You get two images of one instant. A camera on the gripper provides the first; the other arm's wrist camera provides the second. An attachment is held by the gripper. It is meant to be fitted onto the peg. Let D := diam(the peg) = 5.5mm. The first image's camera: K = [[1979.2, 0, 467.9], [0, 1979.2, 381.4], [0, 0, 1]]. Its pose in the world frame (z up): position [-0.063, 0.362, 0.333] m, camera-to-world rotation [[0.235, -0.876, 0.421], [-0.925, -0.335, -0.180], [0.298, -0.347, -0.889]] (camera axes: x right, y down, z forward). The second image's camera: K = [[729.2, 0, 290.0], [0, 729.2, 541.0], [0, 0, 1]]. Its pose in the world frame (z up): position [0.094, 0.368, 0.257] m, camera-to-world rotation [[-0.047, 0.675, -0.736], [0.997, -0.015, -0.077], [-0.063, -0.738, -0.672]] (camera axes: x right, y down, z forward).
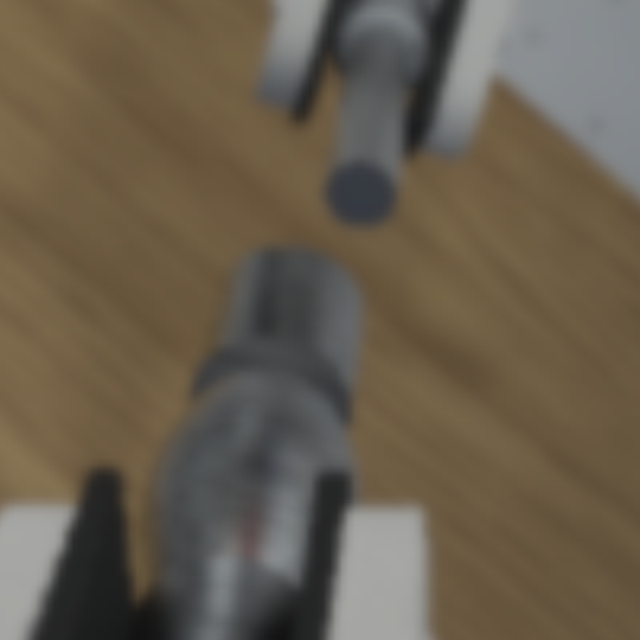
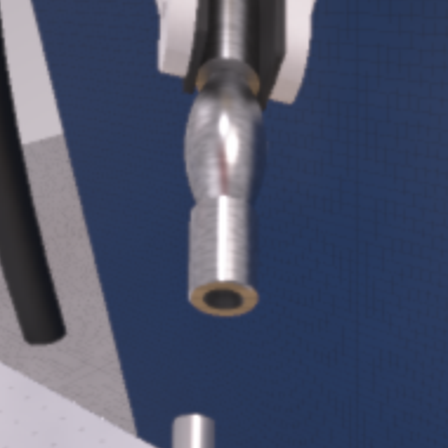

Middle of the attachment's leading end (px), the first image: [289, 310]
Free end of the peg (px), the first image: [360, 195]
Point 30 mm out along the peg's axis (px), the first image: [332, 394]
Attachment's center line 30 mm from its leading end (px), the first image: [239, 569]
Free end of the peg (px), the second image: [194, 422]
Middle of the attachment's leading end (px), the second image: [223, 299]
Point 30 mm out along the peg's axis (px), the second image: [199, 224]
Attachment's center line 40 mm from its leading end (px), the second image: [228, 59]
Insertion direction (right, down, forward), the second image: [0.00, 0.98, -0.19]
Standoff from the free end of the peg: 18.9 mm
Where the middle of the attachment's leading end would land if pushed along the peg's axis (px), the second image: [221, 425]
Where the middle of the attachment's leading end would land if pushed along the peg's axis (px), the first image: [311, 194]
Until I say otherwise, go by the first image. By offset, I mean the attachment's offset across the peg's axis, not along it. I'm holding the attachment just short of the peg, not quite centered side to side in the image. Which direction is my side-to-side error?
Leftward.
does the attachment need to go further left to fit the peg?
no
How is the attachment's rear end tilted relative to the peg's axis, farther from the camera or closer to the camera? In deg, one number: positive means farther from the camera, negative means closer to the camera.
0
